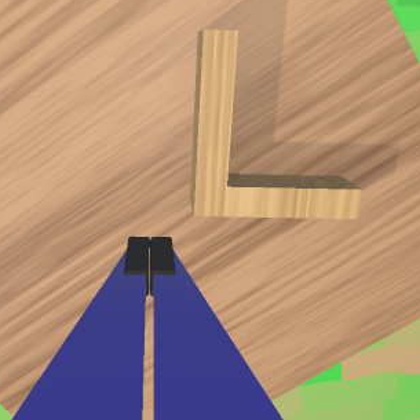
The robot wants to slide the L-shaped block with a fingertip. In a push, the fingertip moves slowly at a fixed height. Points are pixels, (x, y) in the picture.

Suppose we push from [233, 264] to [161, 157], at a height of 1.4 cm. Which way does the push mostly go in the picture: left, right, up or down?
up

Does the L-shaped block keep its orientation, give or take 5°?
No.
